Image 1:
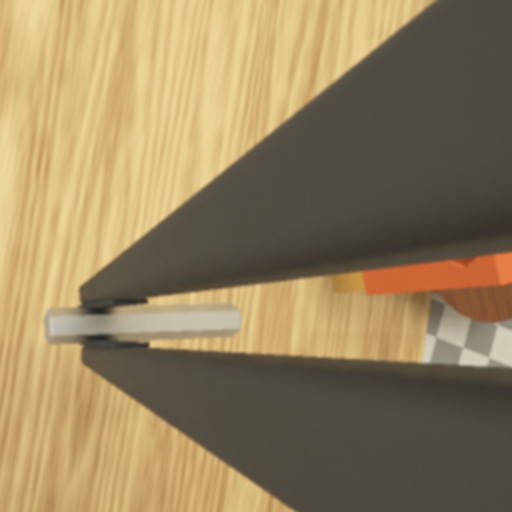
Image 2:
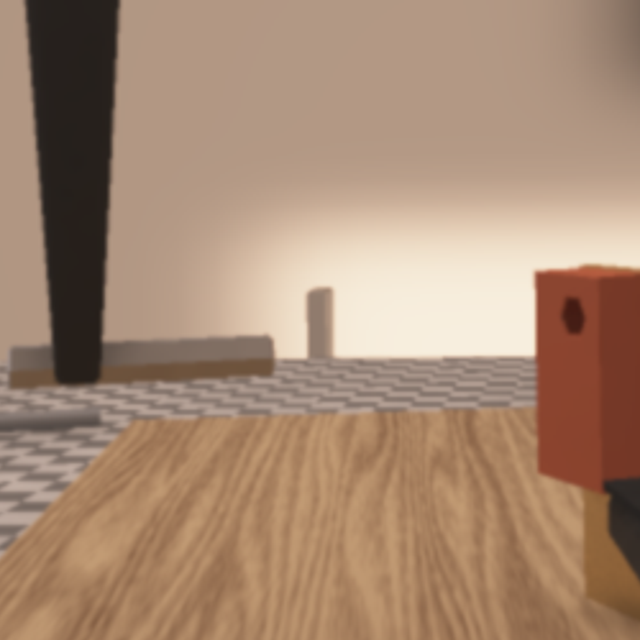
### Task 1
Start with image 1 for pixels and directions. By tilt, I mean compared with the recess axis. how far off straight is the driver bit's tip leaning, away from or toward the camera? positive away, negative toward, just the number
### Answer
+2°
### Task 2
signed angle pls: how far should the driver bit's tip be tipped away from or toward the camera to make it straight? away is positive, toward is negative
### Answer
-2°
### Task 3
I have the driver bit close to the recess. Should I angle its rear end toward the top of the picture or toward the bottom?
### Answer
Bottom
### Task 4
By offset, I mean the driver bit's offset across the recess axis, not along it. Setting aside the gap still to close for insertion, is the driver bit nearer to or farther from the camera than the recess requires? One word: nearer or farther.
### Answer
farther
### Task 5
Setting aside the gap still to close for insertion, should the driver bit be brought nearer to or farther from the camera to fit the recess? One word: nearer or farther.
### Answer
nearer
